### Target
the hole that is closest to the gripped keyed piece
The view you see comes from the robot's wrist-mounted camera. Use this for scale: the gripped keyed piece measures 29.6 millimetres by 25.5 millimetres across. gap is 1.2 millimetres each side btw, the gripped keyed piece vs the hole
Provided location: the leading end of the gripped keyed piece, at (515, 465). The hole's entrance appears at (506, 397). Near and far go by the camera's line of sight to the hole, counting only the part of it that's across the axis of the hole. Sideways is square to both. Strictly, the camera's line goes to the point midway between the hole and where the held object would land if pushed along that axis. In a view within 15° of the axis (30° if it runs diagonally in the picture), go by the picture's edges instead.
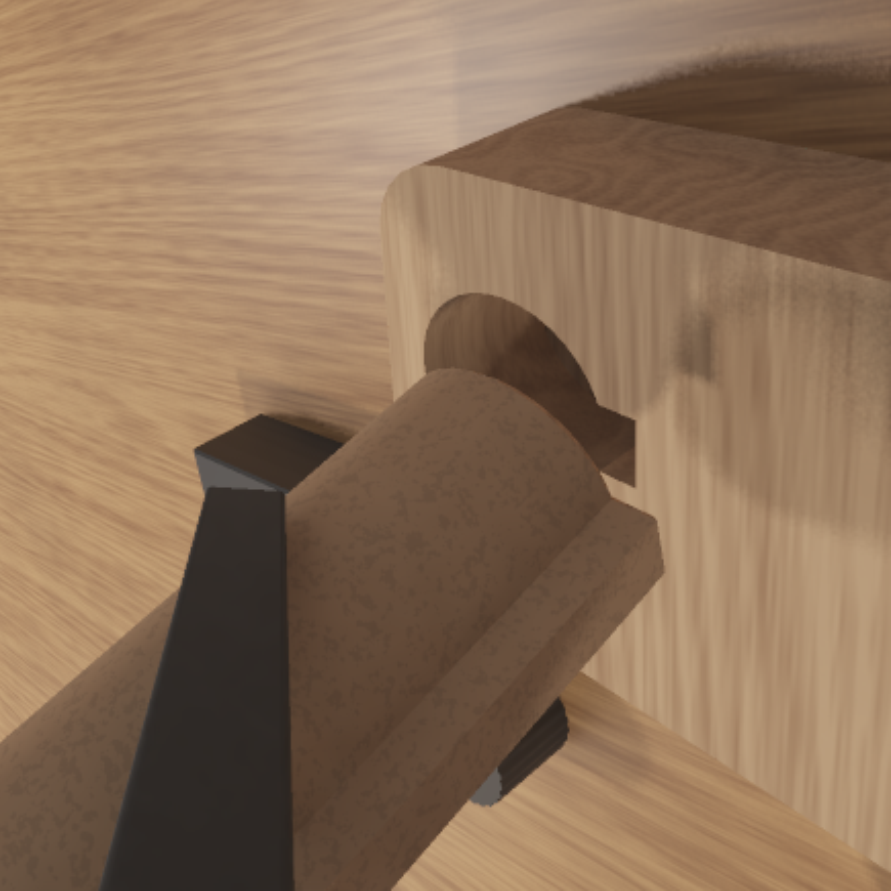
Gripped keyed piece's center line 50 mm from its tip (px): (149, 822)
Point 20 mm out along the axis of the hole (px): (394, 464)
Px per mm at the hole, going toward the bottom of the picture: 8.4
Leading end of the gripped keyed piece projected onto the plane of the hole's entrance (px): (624, 395)
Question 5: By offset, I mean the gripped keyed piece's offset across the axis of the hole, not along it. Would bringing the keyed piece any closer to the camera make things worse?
Yes
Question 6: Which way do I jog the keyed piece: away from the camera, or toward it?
away
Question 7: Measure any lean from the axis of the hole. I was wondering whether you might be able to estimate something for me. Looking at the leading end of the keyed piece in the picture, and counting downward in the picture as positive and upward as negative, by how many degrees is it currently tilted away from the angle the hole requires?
-9°
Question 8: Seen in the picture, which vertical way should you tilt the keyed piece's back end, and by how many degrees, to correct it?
Up, 9°
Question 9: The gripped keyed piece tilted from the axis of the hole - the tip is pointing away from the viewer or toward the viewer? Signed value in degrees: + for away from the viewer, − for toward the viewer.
-7
